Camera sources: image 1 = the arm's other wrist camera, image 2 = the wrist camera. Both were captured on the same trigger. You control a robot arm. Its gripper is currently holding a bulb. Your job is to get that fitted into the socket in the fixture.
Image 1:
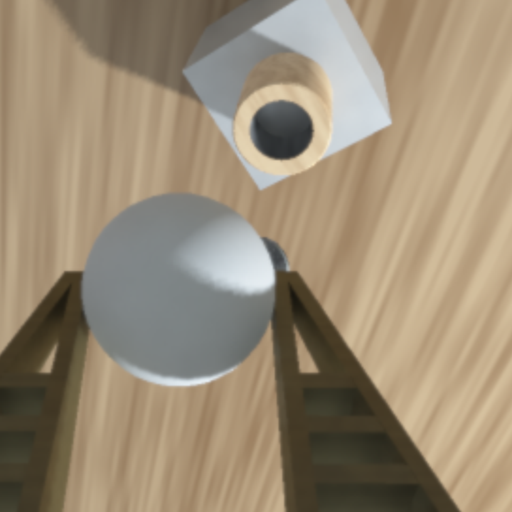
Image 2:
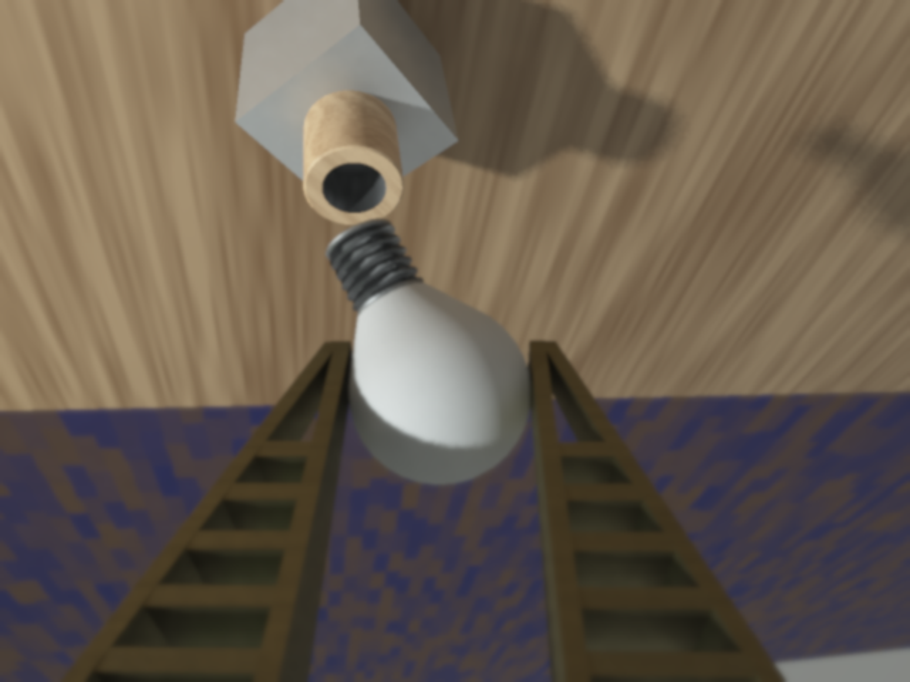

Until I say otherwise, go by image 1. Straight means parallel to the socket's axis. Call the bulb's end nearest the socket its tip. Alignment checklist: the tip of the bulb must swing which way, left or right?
left
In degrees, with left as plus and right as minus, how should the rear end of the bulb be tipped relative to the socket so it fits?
-23°
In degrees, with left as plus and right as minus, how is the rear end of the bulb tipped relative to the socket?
+23°
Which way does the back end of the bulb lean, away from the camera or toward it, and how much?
Toward the camera, 24 degrees.
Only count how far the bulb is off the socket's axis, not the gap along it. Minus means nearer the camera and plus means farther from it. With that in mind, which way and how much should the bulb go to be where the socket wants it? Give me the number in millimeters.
-14.0 mm
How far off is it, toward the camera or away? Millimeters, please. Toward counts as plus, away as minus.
-14.0 mm
